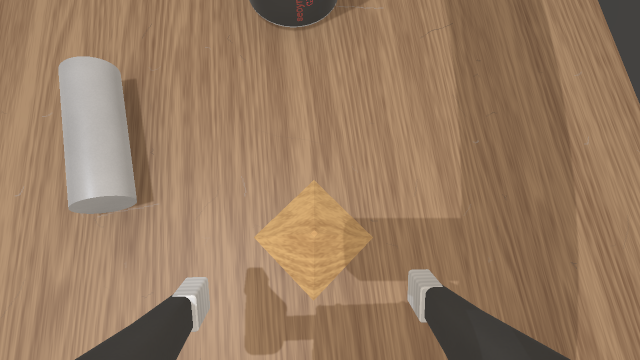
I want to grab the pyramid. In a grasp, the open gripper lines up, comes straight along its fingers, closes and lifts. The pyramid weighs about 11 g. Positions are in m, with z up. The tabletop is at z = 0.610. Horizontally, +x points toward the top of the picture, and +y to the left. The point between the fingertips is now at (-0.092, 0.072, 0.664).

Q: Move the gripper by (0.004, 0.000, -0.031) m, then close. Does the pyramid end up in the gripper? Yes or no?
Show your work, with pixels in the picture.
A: Open fingertips: (229, 279) and (389, 273)
Their height above the table: 0.023 m
Way in: clear.
Between the pads: nothing. They close 0.011 m short of it.
Answer: No

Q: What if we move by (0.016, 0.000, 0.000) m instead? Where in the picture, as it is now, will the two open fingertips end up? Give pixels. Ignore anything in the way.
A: (213, 251) and (404, 245)

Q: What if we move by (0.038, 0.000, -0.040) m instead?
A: (237, 215) and (381, 211)
